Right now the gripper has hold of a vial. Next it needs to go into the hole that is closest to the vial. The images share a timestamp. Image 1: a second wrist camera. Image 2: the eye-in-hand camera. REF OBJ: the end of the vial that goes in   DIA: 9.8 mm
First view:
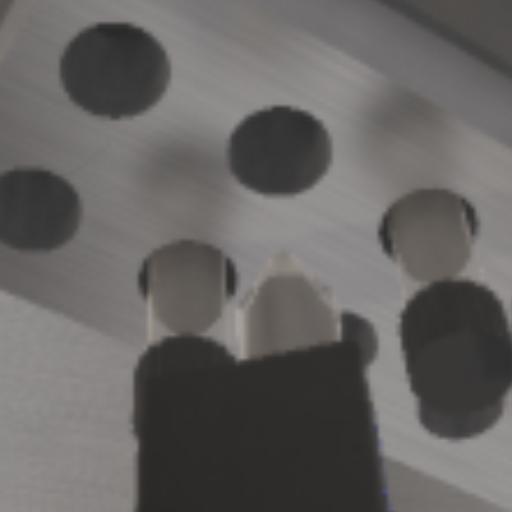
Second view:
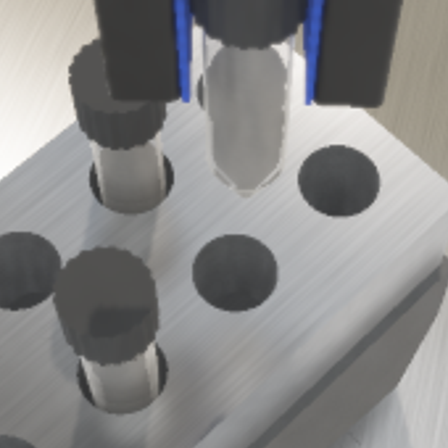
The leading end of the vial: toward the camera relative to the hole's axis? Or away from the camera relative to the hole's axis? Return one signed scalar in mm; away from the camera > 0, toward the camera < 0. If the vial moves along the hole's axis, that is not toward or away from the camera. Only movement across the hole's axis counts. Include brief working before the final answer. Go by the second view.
The second view: tip at (246, 190), hole at (235, 272)
The first view: tip at (283, 261), hole at (279, 152)
Let g be the gap along the axis, d the offset away from the second view's camera, and s the offset to the right in the second view
s ≈ 1.4 mm
In the second view it looks 10.6 mm out along the axis: 0.43 g + 0.9 d - 0.01 s = 10.6
In the first view it looks -0.8 mm across the axis (right is positive): -0.99 d - 0.14 s = -0.8
Solving: g = 23.4 mm, d = 0.6 mm
Answer: +0.6
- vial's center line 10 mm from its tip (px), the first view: (288, 322)
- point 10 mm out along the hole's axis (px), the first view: (284, 199)
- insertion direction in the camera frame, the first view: [0.00, -0.69, 0.72]
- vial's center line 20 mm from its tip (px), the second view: (247, 104)
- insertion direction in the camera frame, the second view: [-0.08, 0.40, 0.91]
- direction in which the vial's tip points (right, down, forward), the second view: [-0.08, 0.40, 0.91]
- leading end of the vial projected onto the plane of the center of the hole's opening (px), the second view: (244, 268)
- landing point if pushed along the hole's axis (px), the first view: (271, 144)

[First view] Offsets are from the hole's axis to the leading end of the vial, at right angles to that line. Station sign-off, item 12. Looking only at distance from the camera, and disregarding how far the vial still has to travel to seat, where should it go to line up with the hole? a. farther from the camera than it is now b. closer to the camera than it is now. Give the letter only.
a
